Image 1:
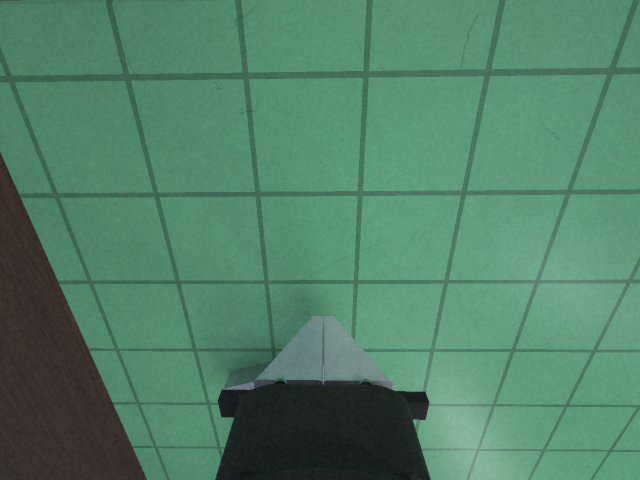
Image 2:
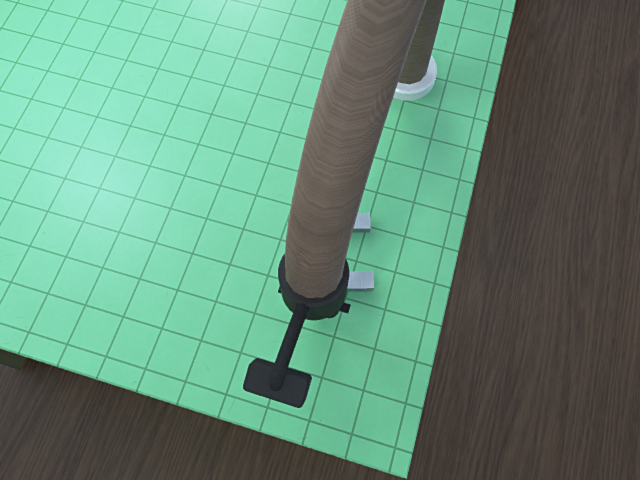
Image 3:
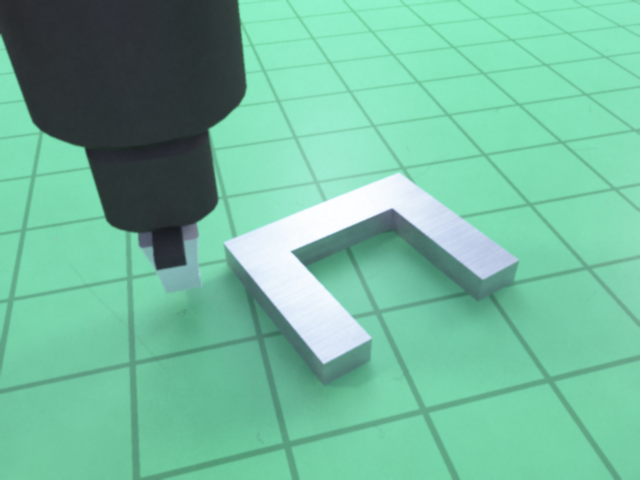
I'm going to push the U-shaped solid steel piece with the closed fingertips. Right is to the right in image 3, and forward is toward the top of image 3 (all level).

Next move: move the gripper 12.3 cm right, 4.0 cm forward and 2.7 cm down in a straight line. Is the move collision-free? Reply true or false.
false
